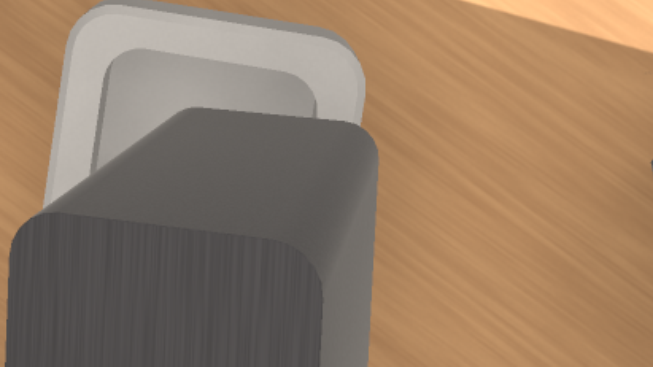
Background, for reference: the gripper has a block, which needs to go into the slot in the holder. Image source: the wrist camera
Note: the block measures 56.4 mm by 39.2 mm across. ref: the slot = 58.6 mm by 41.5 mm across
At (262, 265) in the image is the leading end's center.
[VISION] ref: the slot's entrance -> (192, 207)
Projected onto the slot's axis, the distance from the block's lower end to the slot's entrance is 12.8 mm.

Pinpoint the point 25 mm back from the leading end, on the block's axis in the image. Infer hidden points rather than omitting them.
(238, 307)
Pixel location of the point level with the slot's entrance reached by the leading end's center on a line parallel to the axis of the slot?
(262, 245)
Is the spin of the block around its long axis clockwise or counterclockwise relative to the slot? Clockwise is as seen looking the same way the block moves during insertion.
Counterclockwise
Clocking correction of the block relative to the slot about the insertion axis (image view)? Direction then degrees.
CW 6.0 deg
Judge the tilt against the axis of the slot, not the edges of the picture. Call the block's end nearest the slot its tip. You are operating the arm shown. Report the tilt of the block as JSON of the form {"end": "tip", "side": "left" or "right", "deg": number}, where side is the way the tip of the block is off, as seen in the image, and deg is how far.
{"end": "tip", "side": "right", "deg": 9.4}
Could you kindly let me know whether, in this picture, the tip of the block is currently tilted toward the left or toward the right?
The tip is tilted toward the right.
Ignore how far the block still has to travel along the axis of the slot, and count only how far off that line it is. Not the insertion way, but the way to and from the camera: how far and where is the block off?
5.7 mm too far from the camera
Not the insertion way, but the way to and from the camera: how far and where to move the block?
5.7 mm closer to the camera
